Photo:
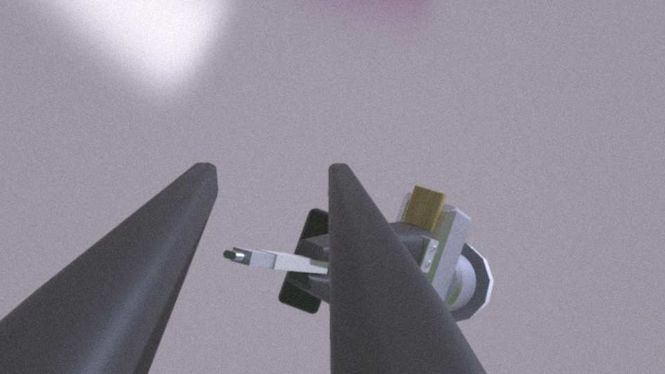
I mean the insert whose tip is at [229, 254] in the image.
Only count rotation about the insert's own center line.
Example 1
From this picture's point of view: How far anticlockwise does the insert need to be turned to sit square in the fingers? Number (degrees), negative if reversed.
-8
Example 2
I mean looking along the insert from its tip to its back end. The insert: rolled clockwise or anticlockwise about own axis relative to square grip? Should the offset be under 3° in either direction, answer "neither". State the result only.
Anticlockwise
